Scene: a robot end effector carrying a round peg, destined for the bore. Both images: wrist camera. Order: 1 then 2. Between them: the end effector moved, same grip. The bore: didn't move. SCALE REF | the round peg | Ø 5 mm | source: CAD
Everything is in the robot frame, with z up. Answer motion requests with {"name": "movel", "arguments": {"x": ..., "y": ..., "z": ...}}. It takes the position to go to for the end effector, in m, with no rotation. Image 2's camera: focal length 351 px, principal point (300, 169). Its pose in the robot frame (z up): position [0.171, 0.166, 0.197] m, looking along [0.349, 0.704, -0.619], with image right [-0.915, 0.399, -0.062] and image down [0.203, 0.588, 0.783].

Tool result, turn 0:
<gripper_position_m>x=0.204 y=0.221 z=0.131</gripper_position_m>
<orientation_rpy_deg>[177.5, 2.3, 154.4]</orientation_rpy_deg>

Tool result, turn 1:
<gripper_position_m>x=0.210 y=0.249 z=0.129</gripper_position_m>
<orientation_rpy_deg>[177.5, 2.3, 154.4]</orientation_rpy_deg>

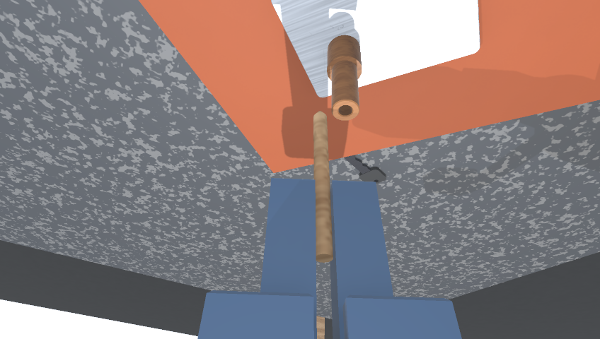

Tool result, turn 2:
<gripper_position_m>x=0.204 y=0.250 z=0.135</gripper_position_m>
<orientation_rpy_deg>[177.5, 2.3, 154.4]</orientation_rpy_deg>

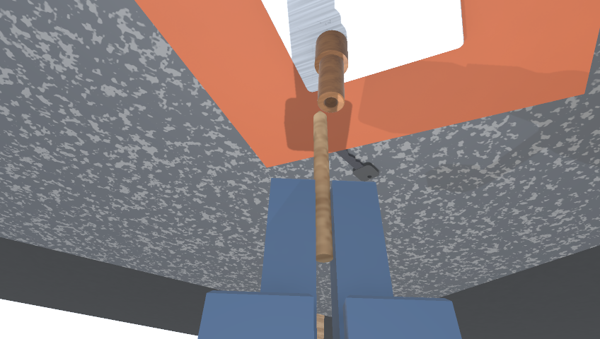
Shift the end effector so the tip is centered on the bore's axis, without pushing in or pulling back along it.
{"name": "movel", "arguments": {"x": 0.201, "y": 0.252, "z": 0.135}}
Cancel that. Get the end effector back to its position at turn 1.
{"name": "movel", "arguments": {"x": 0.210, "y": 0.249, "z": 0.129}}
